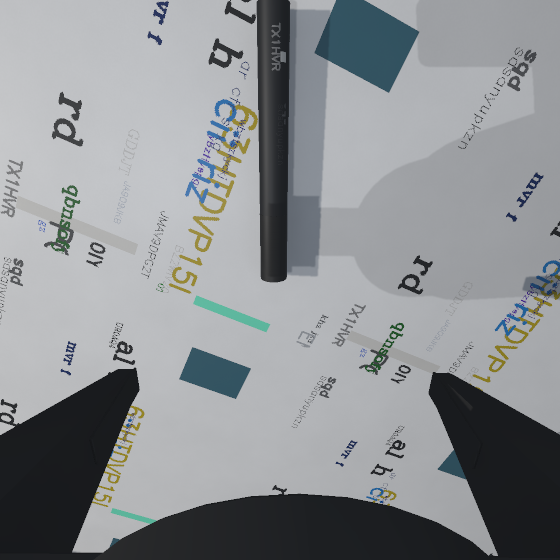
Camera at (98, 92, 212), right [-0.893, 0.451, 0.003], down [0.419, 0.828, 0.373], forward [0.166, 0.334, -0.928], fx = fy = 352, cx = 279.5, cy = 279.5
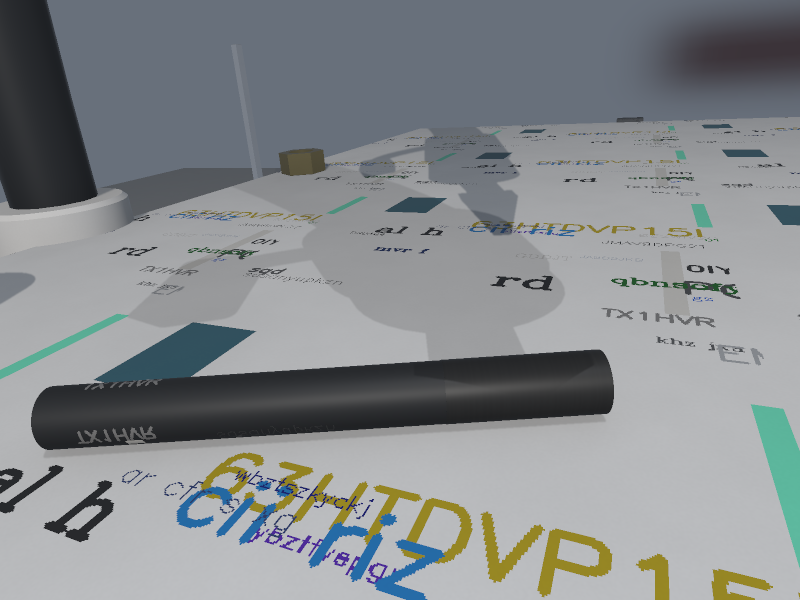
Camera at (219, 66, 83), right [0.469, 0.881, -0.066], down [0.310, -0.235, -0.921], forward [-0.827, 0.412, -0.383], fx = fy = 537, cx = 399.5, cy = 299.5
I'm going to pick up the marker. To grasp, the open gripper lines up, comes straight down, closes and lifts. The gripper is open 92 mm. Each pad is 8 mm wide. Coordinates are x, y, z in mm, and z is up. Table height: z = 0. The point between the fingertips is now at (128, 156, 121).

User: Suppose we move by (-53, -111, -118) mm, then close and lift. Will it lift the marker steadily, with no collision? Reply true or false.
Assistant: true

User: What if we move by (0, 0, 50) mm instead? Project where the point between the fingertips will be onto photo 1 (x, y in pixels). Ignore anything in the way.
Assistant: (289, 556)

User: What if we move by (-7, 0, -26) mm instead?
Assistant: (299, 330)

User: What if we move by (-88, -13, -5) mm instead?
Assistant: (548, 214)

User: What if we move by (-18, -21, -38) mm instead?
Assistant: (301, 261)

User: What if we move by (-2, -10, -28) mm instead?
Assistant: (277, 313)

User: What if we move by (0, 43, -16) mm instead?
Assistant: (332, 433)

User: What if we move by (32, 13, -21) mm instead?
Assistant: (226, 401)
